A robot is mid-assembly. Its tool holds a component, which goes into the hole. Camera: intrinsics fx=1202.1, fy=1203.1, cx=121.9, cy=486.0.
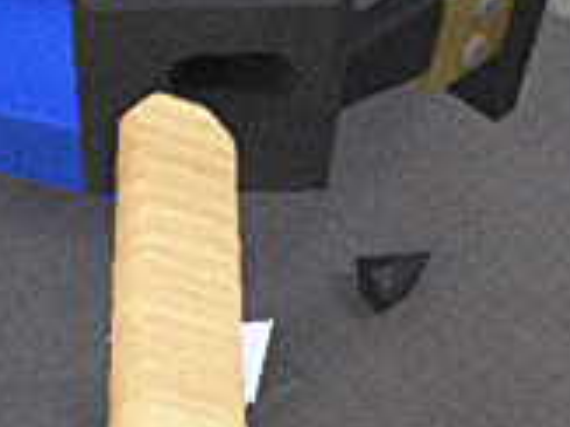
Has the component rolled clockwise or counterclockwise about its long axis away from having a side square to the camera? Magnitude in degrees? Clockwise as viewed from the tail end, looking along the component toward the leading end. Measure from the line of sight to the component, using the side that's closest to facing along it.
Clockwise, 24°

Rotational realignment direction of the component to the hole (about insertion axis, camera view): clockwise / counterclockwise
counterclockwise

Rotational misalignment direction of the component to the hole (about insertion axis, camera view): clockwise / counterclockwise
clockwise

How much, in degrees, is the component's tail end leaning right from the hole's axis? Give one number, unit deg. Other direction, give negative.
-1

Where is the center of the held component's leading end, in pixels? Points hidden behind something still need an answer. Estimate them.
(177, 112)

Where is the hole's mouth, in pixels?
(231, 80)

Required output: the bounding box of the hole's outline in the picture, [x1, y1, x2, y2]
[168, 52, 295, 106]

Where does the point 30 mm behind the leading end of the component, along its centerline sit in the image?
(178, 336)

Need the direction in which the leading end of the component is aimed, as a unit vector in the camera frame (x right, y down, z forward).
[0.02, -0.86, 0.52]

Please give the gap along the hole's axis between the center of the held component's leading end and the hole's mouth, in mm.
5.3 mm

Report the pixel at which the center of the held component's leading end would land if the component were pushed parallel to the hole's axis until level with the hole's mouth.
(176, 79)
